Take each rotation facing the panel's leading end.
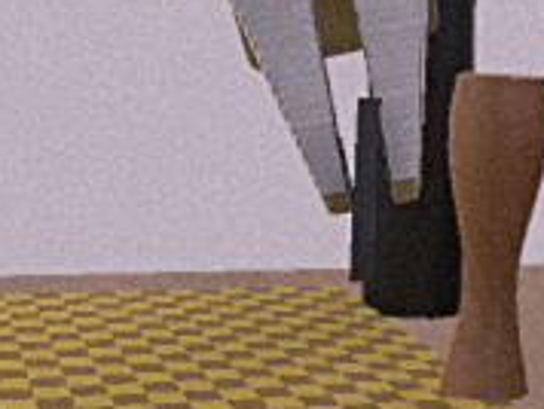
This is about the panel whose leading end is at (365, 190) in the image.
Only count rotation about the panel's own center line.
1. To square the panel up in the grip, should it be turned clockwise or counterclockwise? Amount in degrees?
counterclockwise, 14°
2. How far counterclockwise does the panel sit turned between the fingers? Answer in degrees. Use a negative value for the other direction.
-14
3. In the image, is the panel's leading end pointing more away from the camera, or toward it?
toward
